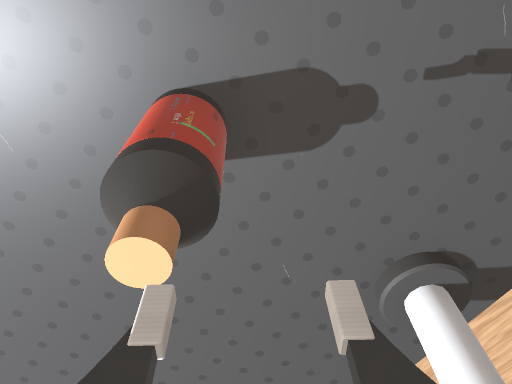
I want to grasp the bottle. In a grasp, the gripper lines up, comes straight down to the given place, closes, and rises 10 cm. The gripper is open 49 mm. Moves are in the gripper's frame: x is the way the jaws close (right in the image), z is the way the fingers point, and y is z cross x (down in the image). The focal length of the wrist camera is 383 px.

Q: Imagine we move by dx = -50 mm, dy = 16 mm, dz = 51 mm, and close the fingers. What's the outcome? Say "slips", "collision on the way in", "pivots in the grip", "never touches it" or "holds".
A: holds

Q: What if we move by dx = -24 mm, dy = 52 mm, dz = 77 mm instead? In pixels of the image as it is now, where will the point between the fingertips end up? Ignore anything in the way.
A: [208, 260]

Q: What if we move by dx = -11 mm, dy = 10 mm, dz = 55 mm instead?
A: [225, 221]

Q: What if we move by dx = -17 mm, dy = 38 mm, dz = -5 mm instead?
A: [205, 377]

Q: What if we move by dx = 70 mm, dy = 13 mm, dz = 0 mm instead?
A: [453, 311]

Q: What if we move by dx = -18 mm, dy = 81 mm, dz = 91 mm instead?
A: [221, 279]

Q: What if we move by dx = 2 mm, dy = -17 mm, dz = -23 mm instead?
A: [260, 307]

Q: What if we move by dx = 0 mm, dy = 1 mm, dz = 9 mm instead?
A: [250, 274]
